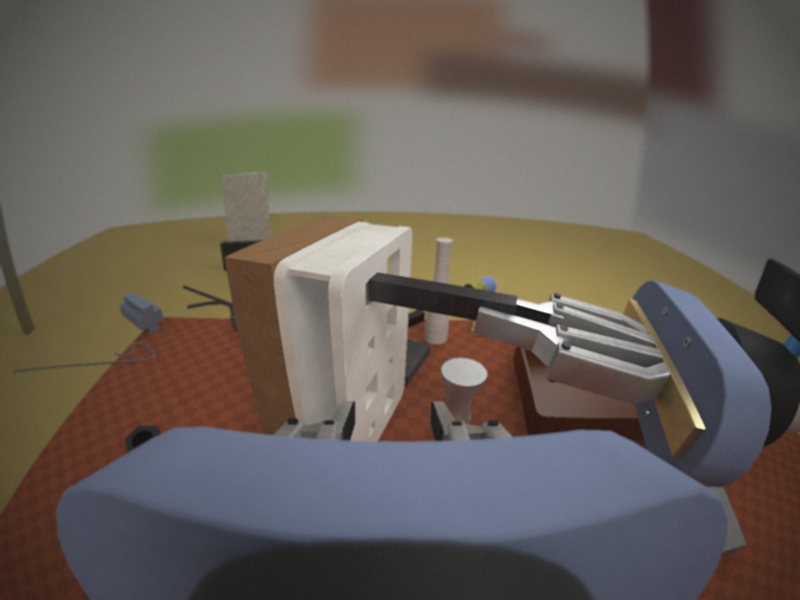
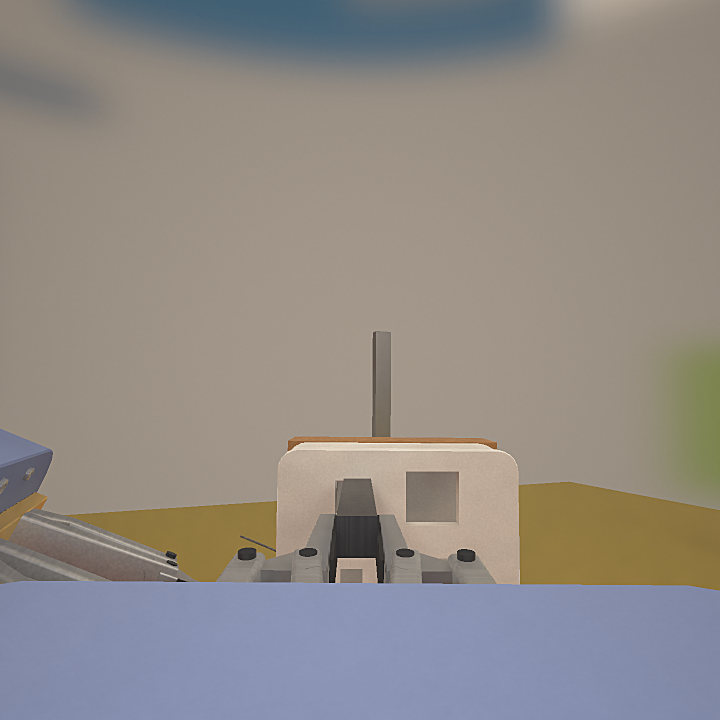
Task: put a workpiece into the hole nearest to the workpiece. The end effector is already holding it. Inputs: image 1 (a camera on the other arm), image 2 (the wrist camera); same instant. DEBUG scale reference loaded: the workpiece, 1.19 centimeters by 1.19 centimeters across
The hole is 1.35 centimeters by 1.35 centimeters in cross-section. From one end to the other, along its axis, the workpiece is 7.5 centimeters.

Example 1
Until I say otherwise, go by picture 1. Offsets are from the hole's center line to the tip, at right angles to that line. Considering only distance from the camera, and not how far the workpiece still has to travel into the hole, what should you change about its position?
Move it closer to the camera
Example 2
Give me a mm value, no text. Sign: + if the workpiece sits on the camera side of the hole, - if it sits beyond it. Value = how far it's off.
-0.9
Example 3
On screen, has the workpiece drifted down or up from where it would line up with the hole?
Up
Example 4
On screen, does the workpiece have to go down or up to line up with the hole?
Down
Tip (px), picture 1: [373, 286]
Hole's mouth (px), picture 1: [371, 291]
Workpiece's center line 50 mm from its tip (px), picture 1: [465, 302]
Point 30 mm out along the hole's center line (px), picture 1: [425, 301]
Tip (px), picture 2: [357, 492]
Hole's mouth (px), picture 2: [352, 497]
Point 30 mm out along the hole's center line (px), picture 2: [351, 512]
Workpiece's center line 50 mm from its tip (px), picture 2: [356, 518]
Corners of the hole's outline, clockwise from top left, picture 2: [336, 481], [368, 482], [367, 514], [336, 513]
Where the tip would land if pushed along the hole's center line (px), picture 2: [357, 492]
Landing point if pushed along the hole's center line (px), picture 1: [372, 286]
